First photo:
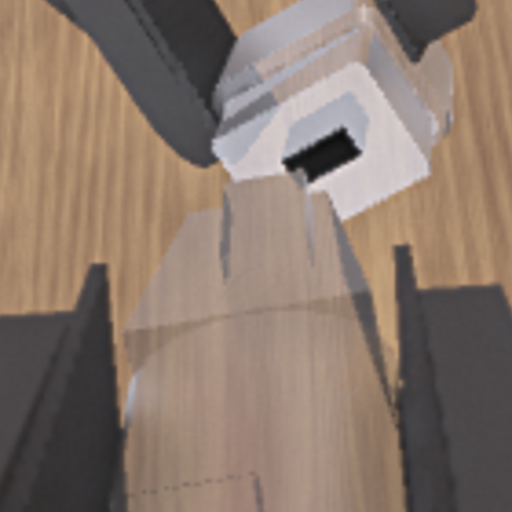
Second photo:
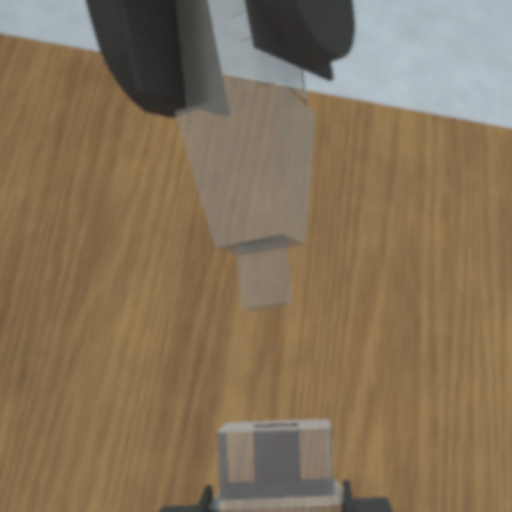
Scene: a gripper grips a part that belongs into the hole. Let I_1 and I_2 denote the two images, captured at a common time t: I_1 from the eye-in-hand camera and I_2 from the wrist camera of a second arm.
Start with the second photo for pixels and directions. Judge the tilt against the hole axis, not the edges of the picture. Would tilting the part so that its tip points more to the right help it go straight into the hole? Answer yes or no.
no

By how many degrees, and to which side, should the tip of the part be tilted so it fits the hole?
4° to the left

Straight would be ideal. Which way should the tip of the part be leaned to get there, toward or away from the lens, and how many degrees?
Away from the lens, 5°

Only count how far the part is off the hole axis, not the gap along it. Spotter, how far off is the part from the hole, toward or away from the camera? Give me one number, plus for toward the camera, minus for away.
+5.0 mm
